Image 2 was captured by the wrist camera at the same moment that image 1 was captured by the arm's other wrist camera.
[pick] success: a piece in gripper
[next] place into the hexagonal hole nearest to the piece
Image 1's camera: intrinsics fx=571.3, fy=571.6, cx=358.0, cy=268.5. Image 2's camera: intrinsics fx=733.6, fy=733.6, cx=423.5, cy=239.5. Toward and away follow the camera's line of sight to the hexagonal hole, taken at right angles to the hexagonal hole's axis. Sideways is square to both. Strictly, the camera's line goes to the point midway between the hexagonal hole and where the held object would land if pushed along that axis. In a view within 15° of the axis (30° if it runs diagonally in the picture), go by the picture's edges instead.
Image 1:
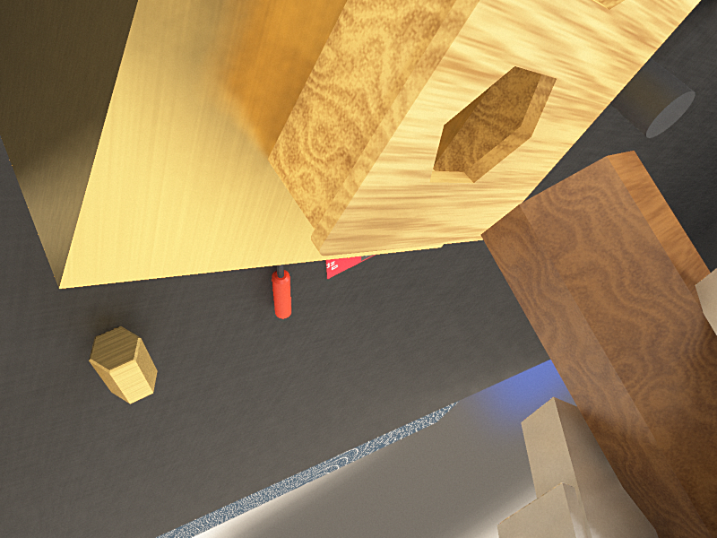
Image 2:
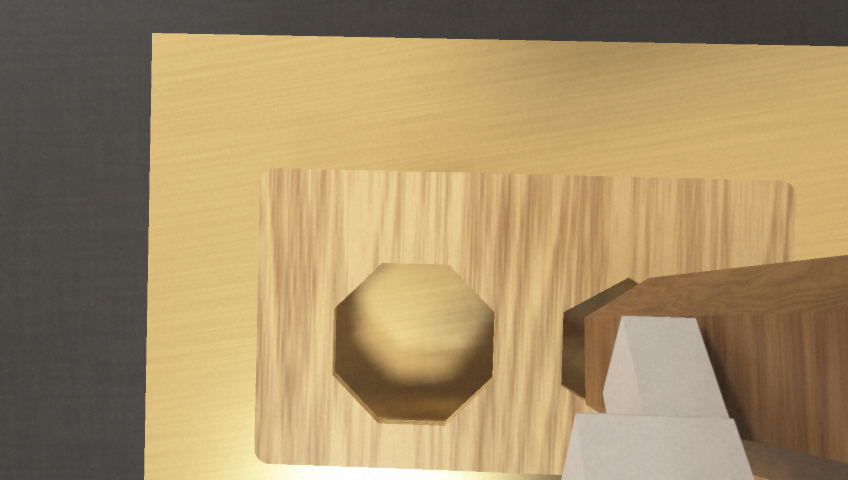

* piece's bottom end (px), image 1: (555,193)
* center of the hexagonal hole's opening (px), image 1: (491,131)
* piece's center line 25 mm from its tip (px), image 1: (610,287)
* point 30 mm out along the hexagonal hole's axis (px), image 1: (572,216)
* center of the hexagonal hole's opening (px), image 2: (626,351)
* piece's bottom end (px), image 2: (650,360)
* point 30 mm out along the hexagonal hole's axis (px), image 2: (659,374)
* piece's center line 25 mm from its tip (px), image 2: (718,366)
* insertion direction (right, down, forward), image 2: [0.03, -0.02, 1.00]
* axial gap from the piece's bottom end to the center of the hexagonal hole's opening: 22.7 mm
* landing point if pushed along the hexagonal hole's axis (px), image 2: (626,344)
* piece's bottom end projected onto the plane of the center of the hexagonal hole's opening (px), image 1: (495,131)

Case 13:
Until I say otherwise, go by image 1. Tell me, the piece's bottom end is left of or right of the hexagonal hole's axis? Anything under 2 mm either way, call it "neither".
neither

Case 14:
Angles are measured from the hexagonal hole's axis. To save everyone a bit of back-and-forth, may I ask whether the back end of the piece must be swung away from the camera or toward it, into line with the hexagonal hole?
Toward

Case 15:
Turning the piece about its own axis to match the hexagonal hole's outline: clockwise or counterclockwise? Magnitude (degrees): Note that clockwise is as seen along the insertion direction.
0°

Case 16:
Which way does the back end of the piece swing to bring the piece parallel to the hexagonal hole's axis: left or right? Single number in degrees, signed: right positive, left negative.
12

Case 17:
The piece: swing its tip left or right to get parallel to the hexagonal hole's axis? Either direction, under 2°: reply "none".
left

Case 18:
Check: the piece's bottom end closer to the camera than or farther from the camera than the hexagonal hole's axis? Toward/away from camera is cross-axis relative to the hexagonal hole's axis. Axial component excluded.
farther

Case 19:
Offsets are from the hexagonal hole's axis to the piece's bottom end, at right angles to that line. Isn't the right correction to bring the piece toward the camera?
Yes

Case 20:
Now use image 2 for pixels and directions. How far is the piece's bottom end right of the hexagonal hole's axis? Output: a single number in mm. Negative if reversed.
0.0
